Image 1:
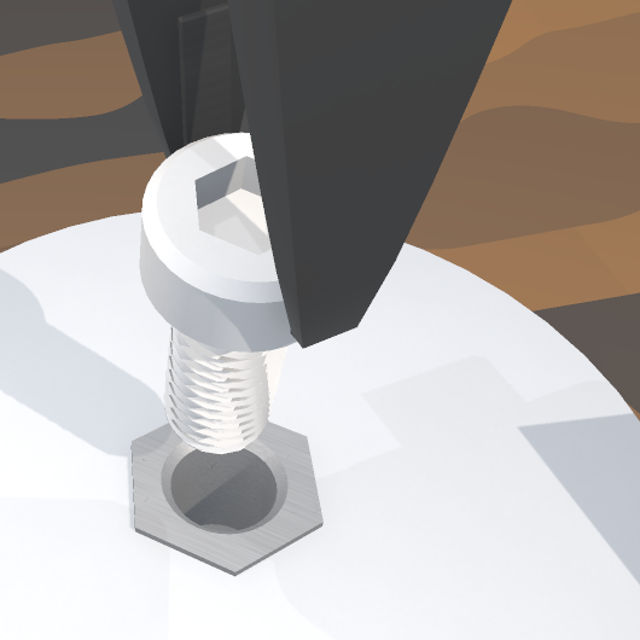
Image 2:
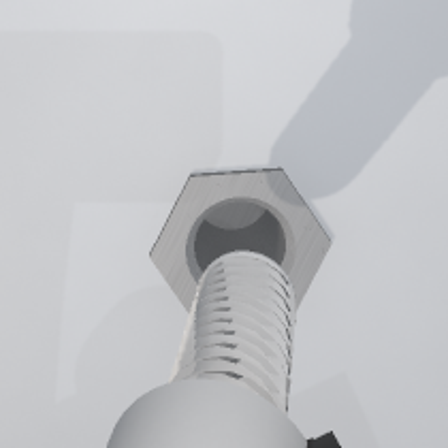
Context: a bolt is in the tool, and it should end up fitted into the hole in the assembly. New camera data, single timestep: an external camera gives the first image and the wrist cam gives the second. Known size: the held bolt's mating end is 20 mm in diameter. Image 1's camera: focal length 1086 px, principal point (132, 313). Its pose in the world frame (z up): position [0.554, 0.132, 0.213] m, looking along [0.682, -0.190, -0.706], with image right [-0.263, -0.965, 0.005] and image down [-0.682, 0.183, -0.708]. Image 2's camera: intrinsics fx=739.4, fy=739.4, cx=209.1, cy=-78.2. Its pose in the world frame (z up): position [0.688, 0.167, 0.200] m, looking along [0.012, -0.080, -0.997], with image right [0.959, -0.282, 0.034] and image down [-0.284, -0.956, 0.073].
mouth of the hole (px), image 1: (224, 480)
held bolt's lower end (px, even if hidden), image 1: (216, 408)
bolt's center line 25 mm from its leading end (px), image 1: (229, 335)
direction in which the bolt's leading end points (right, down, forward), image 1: [-0.02, 0.56, 0.83]
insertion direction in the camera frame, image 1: [0.00, 0.71, 0.71]
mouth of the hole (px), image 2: (240, 250)
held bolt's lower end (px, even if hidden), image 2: (247, 295)
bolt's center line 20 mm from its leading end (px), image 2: (234, 363)
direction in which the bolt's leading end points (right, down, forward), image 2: [0.16, -0.09, 0.98]
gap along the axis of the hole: 22.8 mm
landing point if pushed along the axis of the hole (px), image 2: (238, 238)
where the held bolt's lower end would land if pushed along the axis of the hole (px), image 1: (209, 482)

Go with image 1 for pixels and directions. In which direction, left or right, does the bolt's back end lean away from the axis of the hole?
right

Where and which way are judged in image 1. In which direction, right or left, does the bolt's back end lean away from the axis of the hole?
right

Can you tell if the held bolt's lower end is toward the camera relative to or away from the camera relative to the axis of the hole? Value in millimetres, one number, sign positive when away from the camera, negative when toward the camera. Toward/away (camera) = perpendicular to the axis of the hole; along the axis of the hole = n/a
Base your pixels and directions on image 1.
-0.8

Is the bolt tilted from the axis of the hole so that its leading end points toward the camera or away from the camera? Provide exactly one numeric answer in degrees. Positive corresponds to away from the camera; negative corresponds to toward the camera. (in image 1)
11.1

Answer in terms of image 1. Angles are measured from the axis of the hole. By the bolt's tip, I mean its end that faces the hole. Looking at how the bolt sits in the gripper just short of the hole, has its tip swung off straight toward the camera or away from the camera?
Its tip has swung 11.1° away from the camera.
